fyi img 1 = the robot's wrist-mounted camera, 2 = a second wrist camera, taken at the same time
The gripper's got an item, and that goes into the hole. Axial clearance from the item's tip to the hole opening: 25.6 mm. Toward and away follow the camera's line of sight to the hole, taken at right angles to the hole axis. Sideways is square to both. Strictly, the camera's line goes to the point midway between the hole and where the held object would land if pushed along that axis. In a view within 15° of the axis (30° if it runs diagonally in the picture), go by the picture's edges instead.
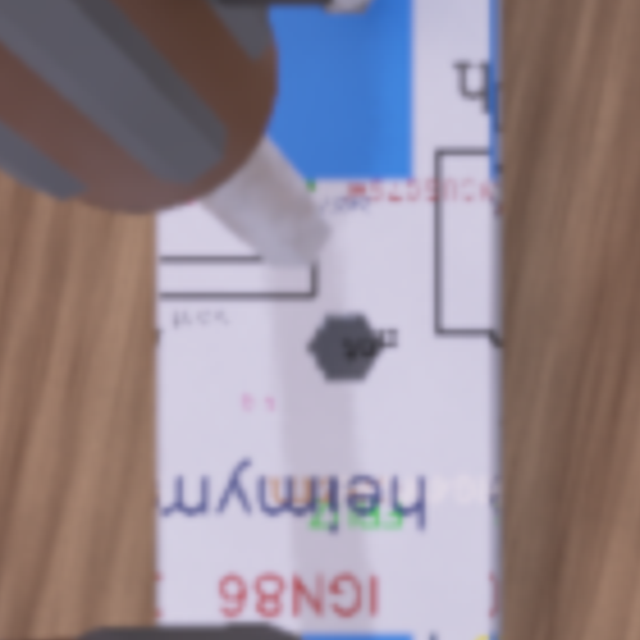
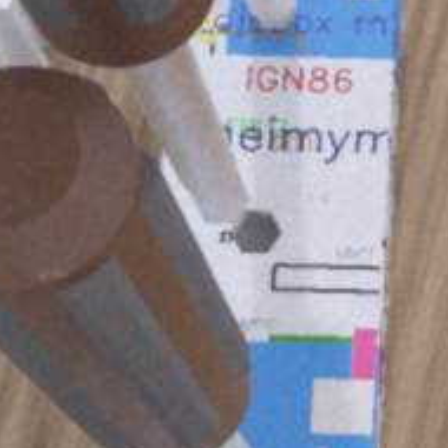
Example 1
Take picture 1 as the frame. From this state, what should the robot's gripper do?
Move the item 6.1 mm toward the bottom of the picture. Then guide it straight in.
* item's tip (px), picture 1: (291, 231)
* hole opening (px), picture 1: (345, 347)
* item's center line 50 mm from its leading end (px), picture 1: (138, 73)
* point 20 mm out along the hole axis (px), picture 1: (306, 319)
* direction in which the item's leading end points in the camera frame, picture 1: [0.00, 0.01, 1.00]
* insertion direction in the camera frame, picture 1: [0.00, -0.01, 1.00]
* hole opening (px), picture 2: (255, 231)
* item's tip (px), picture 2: (222, 201)
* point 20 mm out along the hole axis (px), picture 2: (232, 170)
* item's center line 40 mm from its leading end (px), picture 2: (147, 37)
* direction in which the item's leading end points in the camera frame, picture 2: [0.00, 0.30, 0.95]
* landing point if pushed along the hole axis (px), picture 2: (254, 276)
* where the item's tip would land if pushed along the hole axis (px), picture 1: (342, 278)
